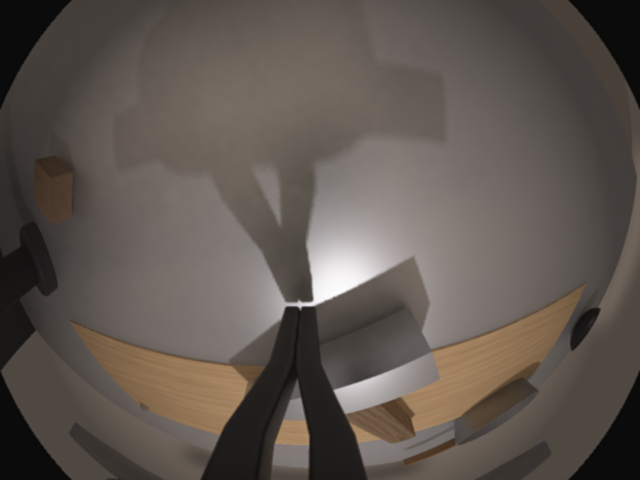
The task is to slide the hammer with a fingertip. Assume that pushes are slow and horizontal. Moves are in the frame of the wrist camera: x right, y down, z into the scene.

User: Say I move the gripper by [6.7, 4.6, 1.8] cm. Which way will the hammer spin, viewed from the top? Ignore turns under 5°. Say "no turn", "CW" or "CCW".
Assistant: CW

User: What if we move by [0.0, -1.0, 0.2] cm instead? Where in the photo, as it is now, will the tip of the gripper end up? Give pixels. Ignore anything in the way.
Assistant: [301, 294]

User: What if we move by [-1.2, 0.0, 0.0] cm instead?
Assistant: [275, 316]

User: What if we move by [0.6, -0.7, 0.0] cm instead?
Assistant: [315, 302]

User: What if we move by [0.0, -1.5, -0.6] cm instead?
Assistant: [299, 288]
